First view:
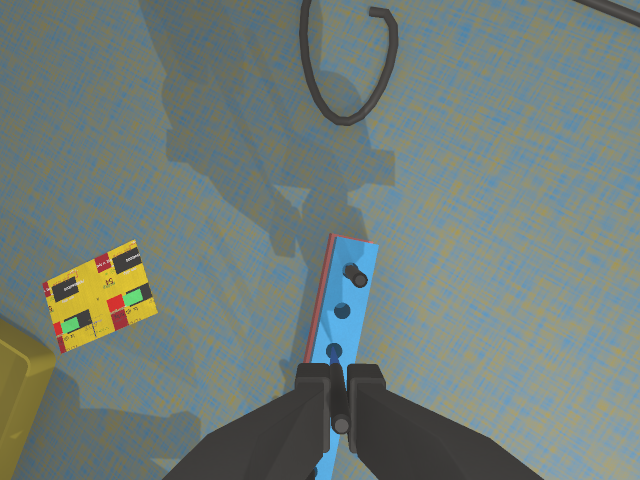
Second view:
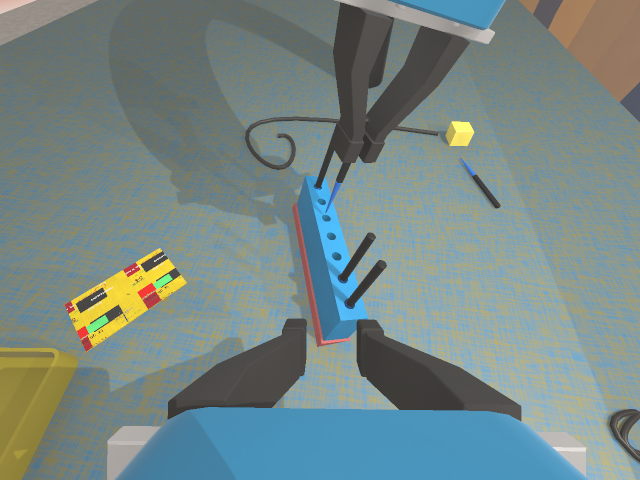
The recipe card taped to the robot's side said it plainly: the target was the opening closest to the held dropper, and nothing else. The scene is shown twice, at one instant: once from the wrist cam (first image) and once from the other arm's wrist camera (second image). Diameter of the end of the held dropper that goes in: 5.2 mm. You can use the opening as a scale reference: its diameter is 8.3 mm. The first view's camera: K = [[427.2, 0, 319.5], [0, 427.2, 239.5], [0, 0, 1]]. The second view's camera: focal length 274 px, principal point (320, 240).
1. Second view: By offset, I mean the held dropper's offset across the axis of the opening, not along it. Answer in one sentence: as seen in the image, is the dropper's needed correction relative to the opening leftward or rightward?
Its needed correction is rightward.
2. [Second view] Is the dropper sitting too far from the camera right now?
Yes
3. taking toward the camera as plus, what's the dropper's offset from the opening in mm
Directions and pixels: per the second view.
-1.7 mm
